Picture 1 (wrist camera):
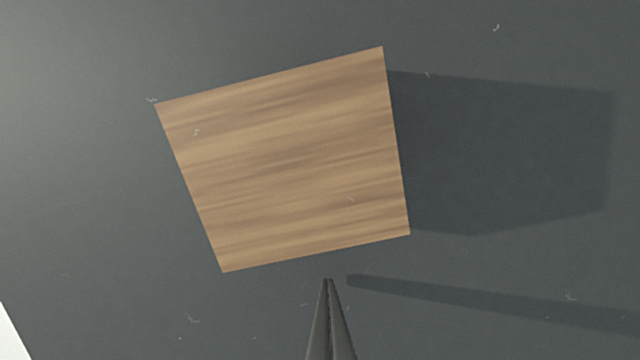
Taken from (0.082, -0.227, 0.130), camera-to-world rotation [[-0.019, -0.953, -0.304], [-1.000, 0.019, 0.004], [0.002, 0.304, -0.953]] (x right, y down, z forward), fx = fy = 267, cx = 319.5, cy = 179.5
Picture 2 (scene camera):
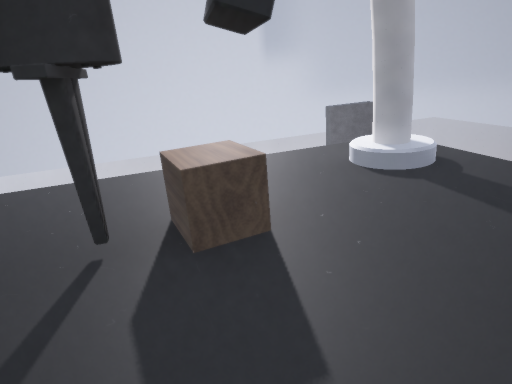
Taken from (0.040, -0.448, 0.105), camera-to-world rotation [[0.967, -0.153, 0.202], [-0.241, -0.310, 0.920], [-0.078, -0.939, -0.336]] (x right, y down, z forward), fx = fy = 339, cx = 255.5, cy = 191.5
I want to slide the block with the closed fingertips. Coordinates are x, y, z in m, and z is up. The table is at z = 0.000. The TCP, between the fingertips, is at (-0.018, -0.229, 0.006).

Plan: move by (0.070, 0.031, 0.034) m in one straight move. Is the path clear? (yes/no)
no
